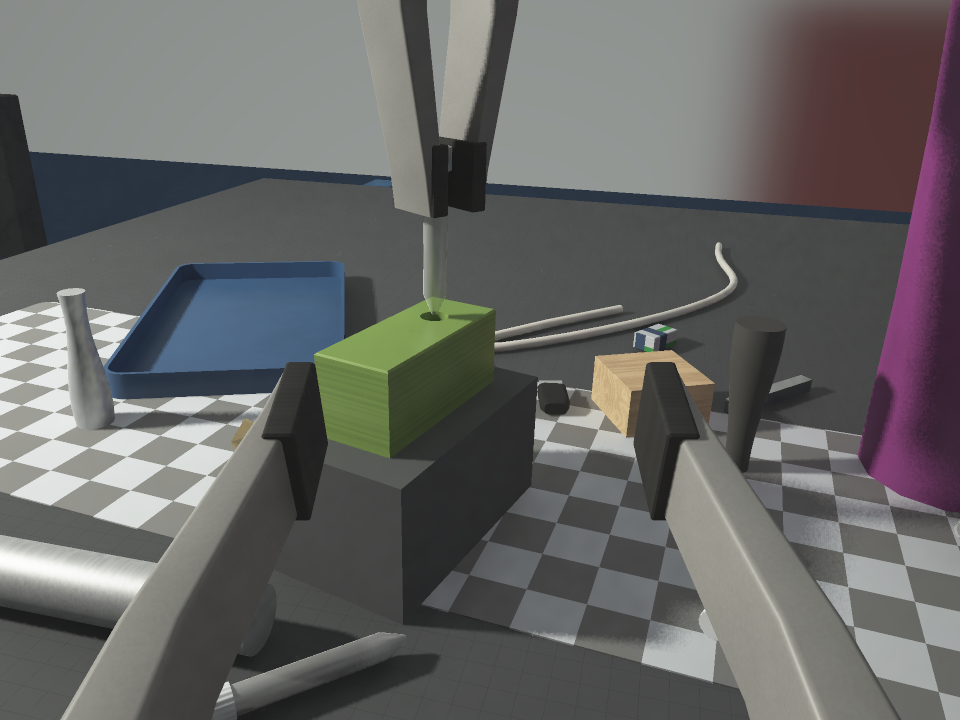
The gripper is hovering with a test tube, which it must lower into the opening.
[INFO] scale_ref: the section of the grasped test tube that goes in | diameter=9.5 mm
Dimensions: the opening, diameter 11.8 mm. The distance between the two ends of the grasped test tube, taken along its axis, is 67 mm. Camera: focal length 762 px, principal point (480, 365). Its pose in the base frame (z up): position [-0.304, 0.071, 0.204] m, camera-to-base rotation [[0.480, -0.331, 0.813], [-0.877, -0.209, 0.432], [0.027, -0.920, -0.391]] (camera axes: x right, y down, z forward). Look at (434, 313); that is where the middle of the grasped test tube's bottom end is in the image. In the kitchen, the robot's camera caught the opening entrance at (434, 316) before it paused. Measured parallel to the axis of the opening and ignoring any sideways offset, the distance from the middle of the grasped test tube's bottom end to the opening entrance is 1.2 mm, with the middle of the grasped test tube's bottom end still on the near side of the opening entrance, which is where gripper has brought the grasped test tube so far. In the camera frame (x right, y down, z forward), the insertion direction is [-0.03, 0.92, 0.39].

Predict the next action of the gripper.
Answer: It's lined up and straight, so slide it straight in.

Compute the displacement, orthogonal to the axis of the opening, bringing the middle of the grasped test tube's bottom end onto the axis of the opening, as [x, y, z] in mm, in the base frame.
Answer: [0.0, 0.1, 0.0]

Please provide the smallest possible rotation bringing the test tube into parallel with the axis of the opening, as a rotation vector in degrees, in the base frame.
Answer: [-1, 1, 0]

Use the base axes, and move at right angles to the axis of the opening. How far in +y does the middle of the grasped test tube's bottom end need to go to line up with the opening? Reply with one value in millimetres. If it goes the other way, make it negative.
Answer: 0.1

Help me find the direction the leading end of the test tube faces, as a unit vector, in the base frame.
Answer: [0.02, 0.02, -1.00]

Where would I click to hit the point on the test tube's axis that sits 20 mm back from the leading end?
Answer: (435, 267)

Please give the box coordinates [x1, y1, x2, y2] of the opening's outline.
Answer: [420, 311, 448, 321]

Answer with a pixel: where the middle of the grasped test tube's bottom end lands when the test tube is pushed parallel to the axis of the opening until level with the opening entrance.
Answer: (434, 316)
